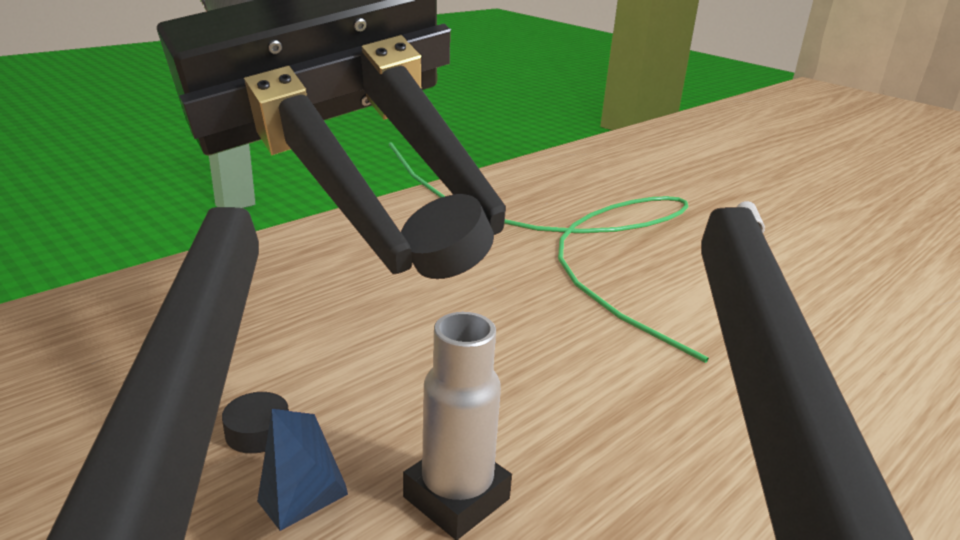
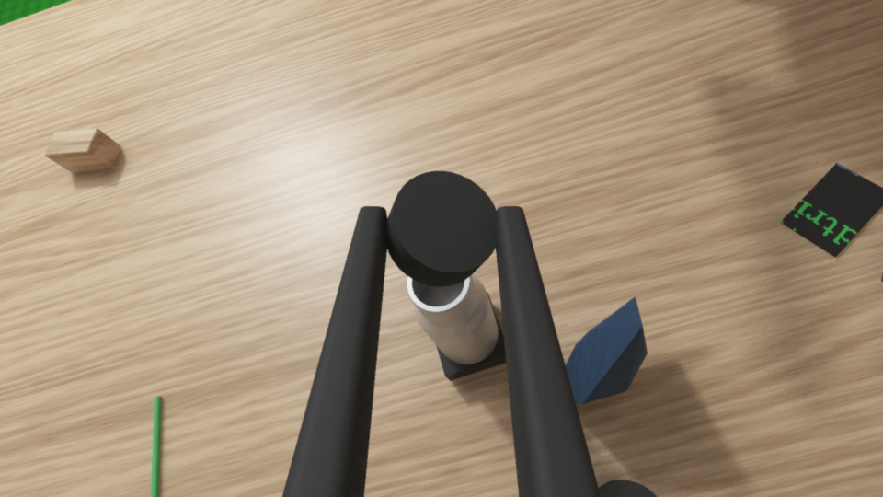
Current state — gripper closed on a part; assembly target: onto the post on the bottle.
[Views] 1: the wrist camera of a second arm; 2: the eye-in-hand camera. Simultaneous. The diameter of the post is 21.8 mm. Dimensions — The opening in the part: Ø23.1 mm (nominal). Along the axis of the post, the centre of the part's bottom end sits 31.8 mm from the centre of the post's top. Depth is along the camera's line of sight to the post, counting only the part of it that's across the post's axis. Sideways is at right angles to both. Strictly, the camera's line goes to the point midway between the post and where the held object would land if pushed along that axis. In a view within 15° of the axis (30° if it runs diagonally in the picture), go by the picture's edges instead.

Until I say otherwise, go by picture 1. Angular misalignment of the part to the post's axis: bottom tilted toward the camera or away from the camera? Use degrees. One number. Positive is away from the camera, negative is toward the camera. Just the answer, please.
13
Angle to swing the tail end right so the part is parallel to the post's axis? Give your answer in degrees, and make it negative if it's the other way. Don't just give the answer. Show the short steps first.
Bottom at x=454, y=249
10 mm back along its center line: x=442, y=226
If it were straight, that would be at x=455, y=221
The difference has a component of 12.8 px left
At about 3.17 px/mm, that's 12.8 / 3.17 = 4.0 mm
Its tail end leans asin(4.0 / 10) = 24° that way, so its bottom points right
Final answer: 24
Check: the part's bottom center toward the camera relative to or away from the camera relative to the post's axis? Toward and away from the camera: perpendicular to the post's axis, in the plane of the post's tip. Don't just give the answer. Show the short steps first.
Picture 1: bottom at x=454, y=249, post at x=465, y=327
Picture 2: bottom at x=435, y=237, post at x=438, y=280
Let g be the gap along the axis, d the offset away from picture 1's camera, and s the offset to the right in picture 1
s ≈ -4.8 mm
In picture 1 it looks 25.0 mm out along the axis: 0.84 g + 0.54 d + 0.01 s = 25.0
In picture 2 it looks 5.1 mm across the axis (right is positive): -0.84 d - 0.54 s = 5.1
Solving: g = 31.7 mm, d = -3.0 mm
Final answer: Toward
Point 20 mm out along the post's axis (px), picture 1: x=467, y=277
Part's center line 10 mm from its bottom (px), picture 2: x=446, y=222
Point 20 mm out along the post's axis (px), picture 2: x=424, y=257
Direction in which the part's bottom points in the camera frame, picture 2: [-0.27, 0.37, 0.89]
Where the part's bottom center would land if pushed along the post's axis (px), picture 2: x=454, y=279
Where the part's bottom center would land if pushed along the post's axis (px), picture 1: x=450, y=331
